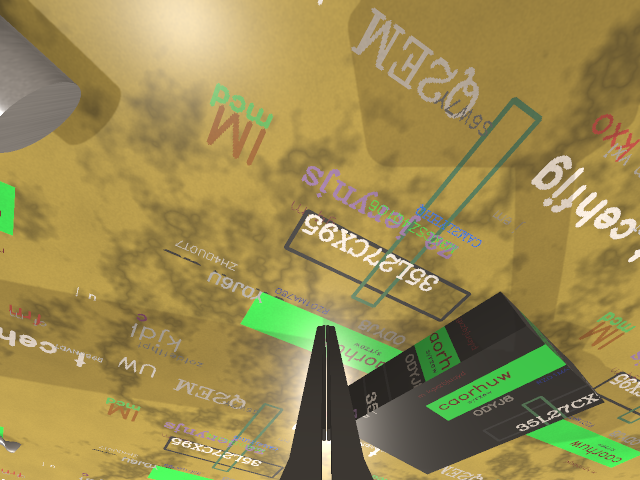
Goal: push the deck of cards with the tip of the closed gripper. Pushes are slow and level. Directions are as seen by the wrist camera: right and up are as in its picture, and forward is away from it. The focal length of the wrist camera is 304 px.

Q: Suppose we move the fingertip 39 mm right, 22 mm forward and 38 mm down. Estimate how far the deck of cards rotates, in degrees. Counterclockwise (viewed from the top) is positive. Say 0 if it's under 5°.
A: 25
